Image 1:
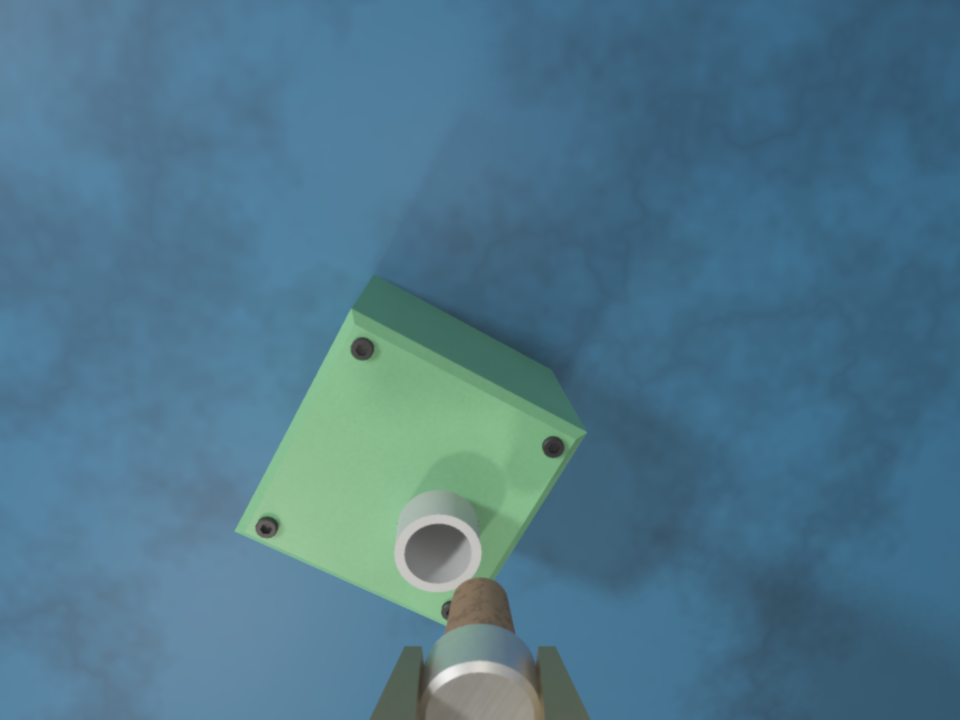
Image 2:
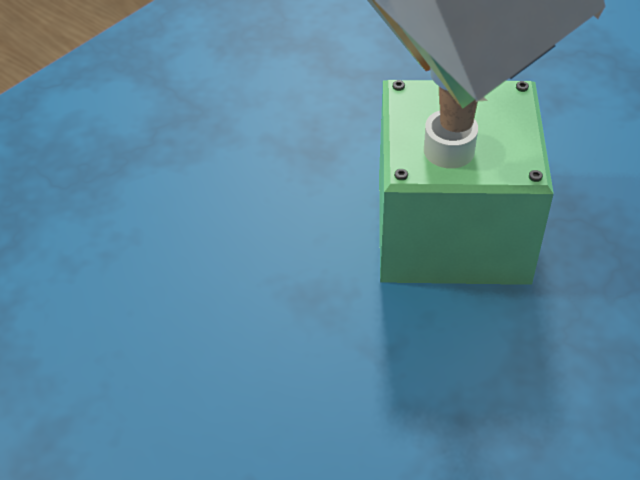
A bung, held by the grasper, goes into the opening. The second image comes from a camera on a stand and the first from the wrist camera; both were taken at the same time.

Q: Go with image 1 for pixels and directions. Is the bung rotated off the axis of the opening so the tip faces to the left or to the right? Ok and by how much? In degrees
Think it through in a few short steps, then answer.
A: Tip at (480, 602)
20 mm back along its center line: (480, 679)
If it were straight, that would be at (487, 678)
The difference has a component of 7.2 px to the left
At about 6.42 px/mm, that's 7.2 / 6.42 = 1.1 mm
Its rear end leans asin(1.1 / 20) = 3° that way, so its tip points to the right
Answer: Right, 3°

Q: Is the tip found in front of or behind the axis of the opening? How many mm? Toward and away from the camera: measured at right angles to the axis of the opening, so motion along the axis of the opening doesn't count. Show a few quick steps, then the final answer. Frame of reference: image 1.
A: Image 1: tip at (480, 602), opening at (438, 554)
Image 2: tip at (456, 121), opening at (451, 126)
Let g be the gap along the axis, d the offset away from image 1's camera, and s the offset to the right in image 1
s ≈ 7.5 mm
In image 1 it looks 8.6 mm out along the axis: 0.51 g + 0.86 d - 0.04 s = 8.6
In image 2 it looks 1.8 mm out along the axis: 0.73 g - 0.43 d - 0.53 s = 1.8
Solving: g = 10.4 mm, d = 4.2 mm
Answer: Behind, 4.2 mm

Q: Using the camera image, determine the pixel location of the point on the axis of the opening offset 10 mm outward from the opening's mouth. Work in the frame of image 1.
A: (437, 583)

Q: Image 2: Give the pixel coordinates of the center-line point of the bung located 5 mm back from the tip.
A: (457, 108)

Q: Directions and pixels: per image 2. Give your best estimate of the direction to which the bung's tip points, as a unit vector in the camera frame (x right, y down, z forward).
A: [0.05, 0.68, 0.73]

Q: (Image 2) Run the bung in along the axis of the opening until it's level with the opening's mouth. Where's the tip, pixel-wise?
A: (454, 145)

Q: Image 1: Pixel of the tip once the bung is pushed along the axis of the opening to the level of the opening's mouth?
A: (477, 570)
